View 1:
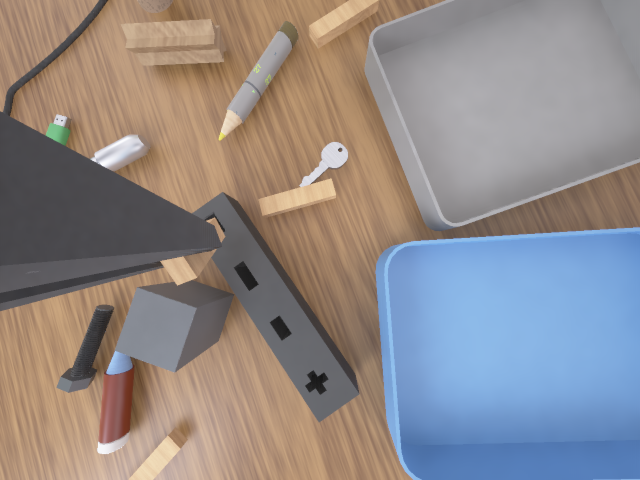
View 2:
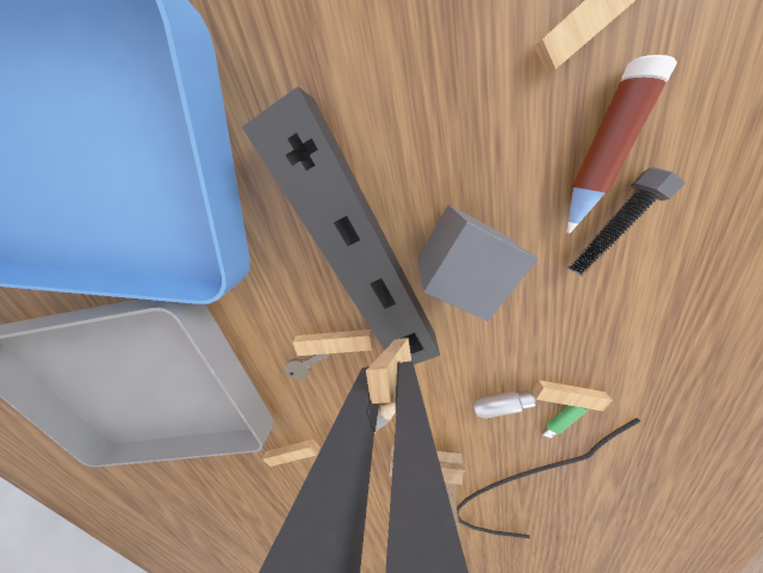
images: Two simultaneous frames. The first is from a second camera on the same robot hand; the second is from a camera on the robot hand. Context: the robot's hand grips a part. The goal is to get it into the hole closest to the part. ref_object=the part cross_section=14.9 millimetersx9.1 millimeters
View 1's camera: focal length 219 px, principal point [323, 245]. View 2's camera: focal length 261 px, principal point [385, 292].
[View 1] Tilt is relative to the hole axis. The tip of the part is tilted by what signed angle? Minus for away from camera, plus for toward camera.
-21°
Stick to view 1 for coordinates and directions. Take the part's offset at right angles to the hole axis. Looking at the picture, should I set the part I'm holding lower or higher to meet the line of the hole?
higher
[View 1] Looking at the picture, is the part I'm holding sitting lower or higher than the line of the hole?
lower
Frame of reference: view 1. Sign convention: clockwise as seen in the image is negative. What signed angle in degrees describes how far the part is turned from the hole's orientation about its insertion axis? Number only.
-14
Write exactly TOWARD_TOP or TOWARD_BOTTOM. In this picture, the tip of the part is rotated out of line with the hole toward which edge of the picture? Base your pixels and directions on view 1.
TOWARD_TOP
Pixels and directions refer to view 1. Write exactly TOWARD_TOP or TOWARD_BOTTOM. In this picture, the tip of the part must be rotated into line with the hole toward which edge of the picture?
TOWARD_BOTTOM
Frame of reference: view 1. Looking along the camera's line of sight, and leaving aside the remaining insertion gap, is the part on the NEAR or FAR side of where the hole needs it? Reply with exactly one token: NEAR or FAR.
NEAR
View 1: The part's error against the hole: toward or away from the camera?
Toward
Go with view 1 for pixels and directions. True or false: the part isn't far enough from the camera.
True
